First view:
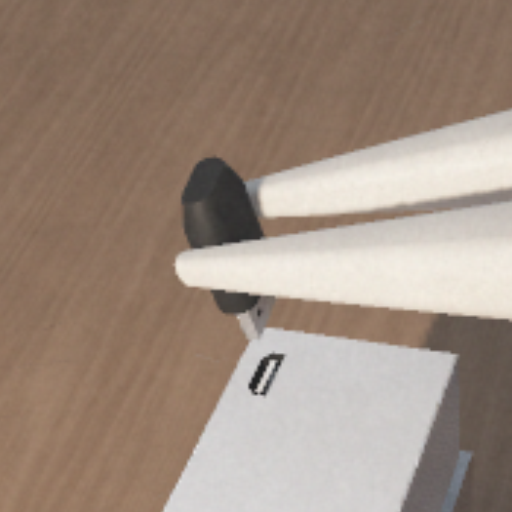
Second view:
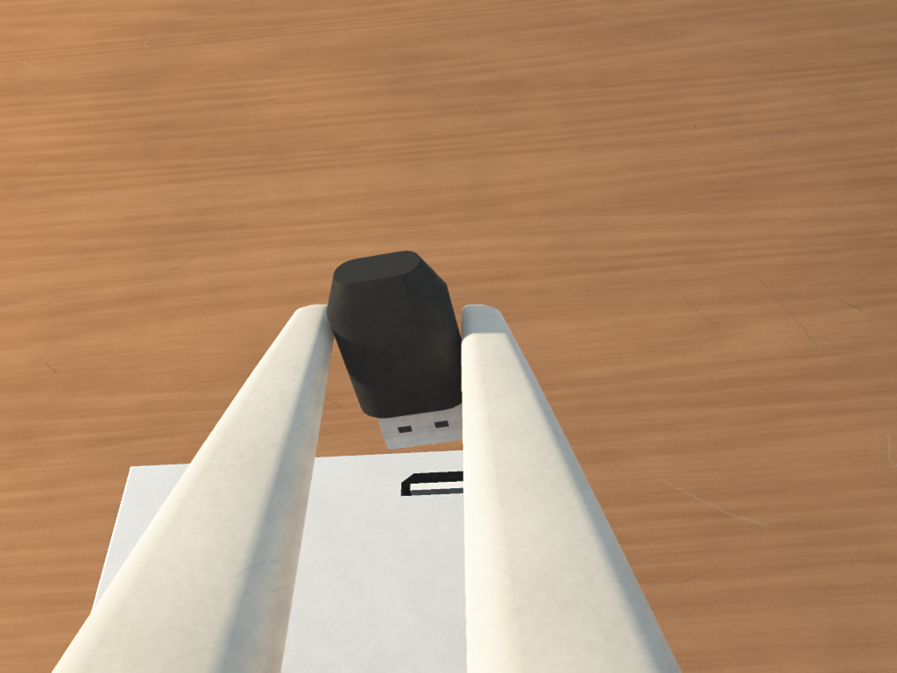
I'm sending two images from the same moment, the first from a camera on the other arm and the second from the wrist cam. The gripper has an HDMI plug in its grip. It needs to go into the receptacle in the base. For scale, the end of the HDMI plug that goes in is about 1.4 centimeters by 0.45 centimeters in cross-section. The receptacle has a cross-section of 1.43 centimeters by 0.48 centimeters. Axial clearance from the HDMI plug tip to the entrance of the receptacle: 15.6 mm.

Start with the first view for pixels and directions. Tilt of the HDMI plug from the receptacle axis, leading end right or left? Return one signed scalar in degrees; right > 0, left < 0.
12
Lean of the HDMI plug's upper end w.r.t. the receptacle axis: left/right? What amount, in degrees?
12° left
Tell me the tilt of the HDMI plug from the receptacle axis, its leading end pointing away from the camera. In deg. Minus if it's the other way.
3
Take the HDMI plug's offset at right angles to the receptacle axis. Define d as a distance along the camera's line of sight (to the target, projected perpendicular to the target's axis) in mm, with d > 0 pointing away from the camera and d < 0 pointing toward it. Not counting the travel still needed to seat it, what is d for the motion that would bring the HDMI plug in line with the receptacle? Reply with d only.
0.6
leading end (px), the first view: [260, 317]
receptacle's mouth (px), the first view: [265, 373]
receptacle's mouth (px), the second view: [440, 483]
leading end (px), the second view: [429, 435]
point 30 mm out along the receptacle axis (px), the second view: [422, 376]
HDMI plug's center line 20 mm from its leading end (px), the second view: [400, 344]
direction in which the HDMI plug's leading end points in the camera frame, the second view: [0.21, 0.77, 0.60]
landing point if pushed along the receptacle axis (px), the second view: [438, 487]
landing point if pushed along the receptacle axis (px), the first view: [269, 375]
